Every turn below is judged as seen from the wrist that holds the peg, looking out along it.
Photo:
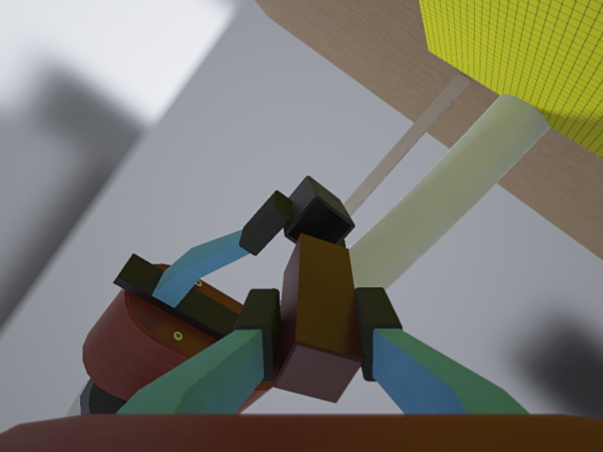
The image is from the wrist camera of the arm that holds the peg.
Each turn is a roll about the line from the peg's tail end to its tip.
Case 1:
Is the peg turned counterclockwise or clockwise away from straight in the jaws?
clockwise

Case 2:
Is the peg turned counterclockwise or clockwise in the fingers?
clockwise
